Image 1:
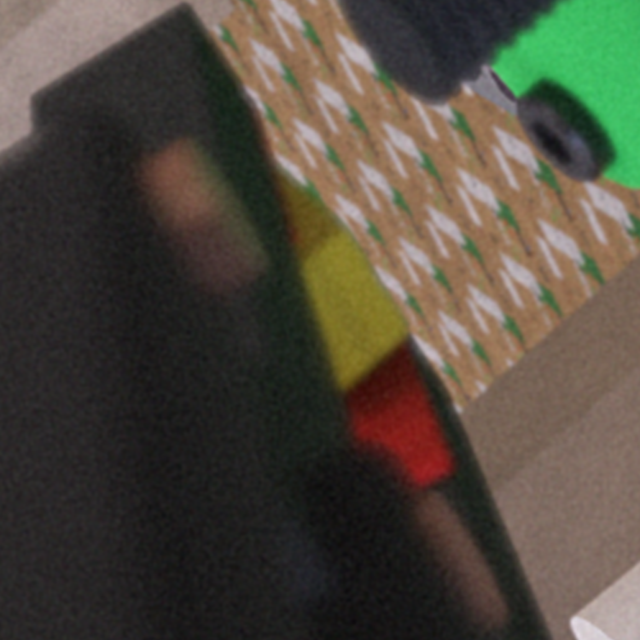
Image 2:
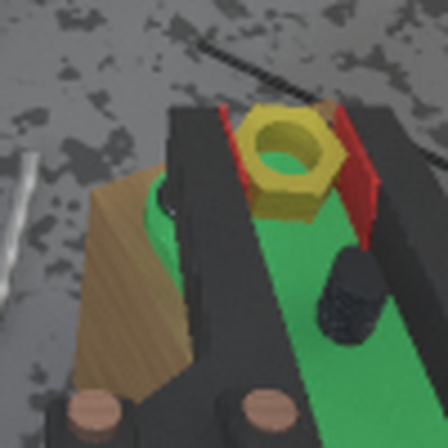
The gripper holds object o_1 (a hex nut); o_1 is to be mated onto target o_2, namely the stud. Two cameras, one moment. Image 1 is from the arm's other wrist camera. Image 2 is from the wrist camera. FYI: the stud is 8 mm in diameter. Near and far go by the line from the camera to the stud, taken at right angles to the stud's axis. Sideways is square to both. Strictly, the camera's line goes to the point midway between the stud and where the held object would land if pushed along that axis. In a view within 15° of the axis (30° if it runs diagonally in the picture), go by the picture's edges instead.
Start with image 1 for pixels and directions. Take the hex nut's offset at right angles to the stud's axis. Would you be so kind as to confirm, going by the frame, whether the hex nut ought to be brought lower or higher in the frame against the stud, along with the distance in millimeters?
Higher, 5.1 mm
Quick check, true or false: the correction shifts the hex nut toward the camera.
True
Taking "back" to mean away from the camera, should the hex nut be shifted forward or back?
forward
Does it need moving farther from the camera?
No.
